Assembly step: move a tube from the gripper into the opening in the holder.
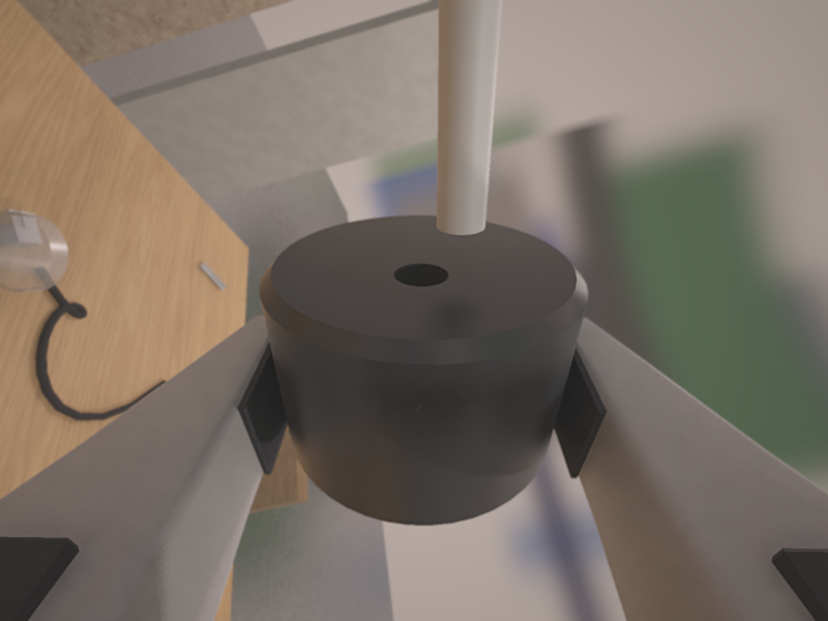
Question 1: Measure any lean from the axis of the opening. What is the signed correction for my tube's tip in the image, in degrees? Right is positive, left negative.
-2°

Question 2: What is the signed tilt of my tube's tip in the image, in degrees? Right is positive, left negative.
2°

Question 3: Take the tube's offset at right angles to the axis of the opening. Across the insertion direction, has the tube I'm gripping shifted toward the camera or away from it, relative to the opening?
It has shifted away from the camera.

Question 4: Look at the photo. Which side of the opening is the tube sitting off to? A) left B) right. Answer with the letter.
B
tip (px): (460, 226)
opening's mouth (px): (421, 274)
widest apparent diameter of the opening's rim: 55 px
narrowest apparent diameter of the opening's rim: 23 px
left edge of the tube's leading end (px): (436, 226)
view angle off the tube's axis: 71 degrees
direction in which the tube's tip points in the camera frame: [0.02, 0.85, 0.52]
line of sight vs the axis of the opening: 65 degrees

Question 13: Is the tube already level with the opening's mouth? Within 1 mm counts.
no
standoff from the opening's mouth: 0.0073 m
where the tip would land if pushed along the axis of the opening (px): (457, 272)
